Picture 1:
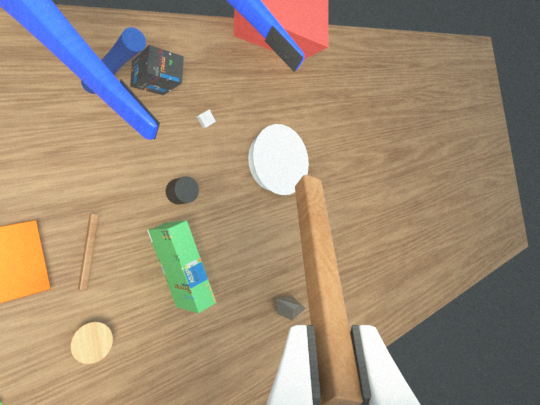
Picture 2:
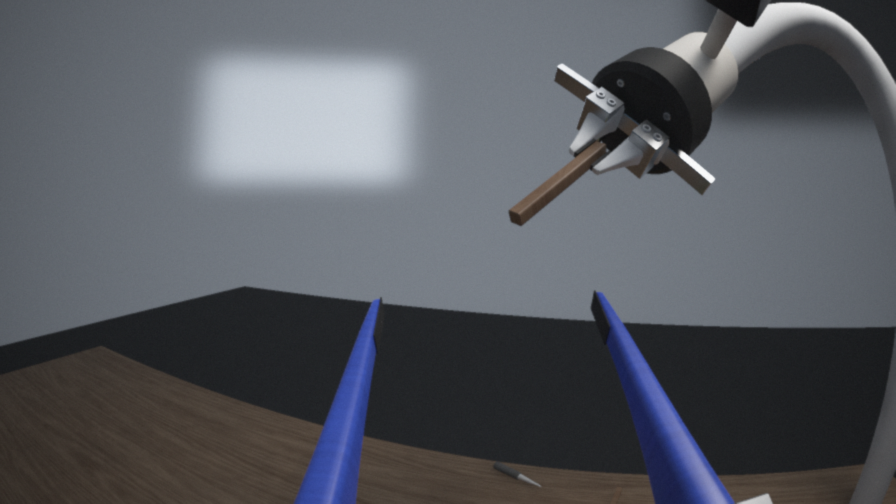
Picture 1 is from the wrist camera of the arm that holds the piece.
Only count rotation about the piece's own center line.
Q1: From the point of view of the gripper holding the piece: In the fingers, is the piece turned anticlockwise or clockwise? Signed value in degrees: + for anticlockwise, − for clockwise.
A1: -27
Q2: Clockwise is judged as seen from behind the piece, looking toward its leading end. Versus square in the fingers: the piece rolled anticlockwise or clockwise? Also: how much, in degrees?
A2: 27° clockwise
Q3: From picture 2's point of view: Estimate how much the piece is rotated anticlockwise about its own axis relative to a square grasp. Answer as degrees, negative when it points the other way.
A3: 27
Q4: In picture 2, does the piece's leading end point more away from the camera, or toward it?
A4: Toward
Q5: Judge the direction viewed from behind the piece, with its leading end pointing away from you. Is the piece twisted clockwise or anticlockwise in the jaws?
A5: Clockwise
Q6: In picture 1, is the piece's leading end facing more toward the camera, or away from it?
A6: Away
